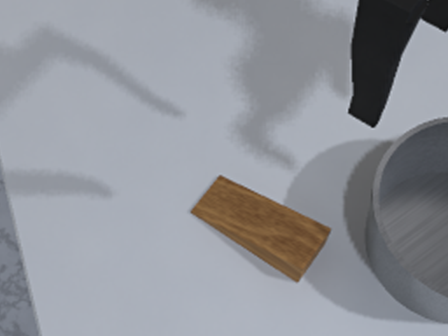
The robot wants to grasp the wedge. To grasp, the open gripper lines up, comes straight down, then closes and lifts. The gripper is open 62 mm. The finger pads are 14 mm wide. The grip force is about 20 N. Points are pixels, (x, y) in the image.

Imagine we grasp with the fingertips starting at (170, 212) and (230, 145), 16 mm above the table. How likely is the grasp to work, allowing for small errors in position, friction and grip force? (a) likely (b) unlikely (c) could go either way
b
